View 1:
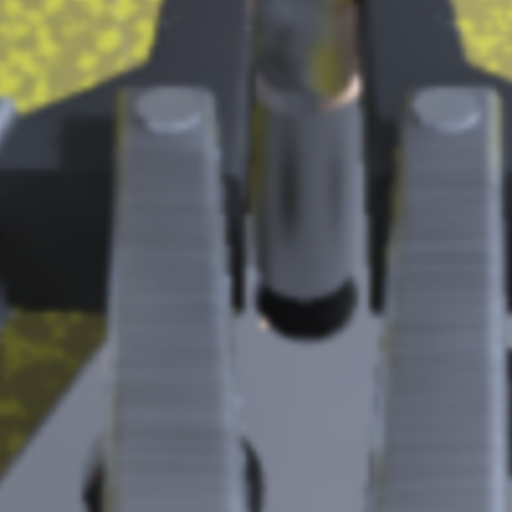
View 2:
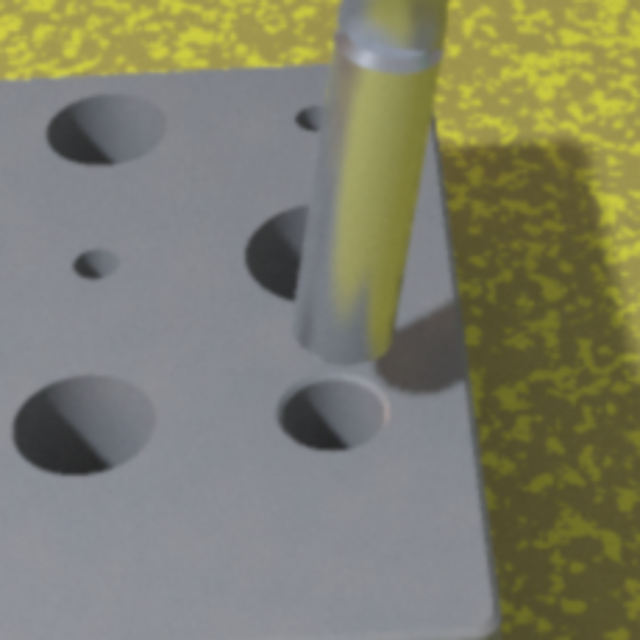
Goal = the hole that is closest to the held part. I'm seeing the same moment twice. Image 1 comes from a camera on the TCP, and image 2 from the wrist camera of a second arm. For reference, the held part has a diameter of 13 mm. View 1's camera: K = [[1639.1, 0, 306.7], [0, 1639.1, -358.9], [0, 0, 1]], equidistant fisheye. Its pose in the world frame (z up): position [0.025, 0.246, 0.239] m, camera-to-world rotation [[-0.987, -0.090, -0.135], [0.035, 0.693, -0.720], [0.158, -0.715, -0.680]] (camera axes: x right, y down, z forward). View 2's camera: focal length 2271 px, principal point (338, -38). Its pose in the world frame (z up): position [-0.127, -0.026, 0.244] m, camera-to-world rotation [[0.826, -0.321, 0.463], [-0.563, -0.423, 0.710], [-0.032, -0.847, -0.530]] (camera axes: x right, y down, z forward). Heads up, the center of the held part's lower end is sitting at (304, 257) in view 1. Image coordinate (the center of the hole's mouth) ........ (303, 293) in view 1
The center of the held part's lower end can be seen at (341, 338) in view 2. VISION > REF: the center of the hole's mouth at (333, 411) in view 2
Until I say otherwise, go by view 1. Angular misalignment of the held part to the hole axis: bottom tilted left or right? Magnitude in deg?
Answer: 9° right
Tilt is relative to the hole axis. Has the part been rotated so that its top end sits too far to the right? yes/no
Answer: no
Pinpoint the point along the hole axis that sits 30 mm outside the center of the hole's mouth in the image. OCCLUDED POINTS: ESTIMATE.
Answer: (343, 193)
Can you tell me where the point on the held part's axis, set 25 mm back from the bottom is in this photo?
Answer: (304, 157)
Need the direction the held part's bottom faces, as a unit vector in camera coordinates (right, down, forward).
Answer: [0.00, 0.75, 0.66]
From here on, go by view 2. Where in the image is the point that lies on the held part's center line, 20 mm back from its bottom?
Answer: (361, 211)
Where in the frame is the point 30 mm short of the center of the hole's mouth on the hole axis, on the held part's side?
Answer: (325, 229)
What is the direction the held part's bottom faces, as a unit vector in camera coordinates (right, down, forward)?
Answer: [-0.13, 0.87, 0.49]
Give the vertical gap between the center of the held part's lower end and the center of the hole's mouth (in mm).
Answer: 11
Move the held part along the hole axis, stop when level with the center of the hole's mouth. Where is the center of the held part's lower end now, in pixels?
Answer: (344, 406)
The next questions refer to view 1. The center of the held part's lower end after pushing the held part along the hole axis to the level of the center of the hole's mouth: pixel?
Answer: (290, 293)
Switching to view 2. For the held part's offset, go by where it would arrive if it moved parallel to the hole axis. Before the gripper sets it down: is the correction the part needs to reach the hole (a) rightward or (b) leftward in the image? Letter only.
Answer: b
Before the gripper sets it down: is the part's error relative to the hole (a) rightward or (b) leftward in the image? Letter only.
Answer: a
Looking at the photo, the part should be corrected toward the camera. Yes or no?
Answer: Yes
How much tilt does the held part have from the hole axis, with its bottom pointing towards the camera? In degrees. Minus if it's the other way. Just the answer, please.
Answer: 3
